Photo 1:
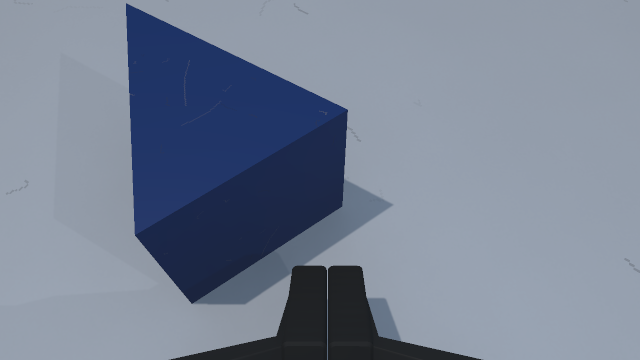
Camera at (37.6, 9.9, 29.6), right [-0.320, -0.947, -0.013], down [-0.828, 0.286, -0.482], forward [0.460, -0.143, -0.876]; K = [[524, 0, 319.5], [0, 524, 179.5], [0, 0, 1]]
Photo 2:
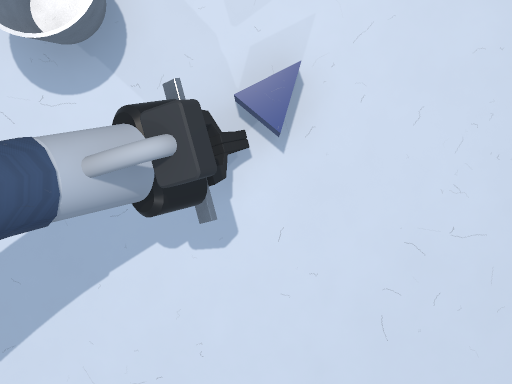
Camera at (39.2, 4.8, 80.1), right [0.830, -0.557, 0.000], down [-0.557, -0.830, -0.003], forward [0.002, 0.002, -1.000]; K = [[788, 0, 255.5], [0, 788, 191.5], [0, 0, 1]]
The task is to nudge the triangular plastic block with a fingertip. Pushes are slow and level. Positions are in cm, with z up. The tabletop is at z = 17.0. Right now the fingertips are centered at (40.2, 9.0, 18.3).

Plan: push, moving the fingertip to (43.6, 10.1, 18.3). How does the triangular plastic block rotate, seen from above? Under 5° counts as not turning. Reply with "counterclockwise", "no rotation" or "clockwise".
no rotation

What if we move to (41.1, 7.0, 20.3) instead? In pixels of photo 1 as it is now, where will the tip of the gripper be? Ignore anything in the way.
(411, 217)

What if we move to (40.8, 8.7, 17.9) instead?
(334, 296)

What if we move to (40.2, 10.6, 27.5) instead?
(67, 5)
